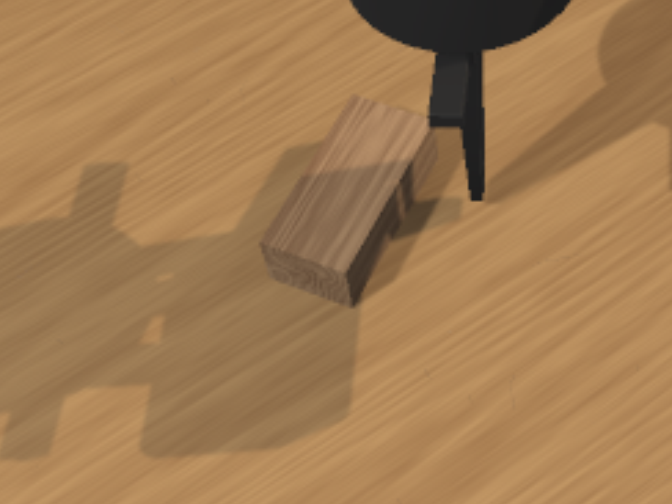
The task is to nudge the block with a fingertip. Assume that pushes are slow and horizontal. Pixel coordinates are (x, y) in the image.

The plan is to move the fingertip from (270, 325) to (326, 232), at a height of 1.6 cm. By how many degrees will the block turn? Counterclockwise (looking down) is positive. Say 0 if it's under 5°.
0
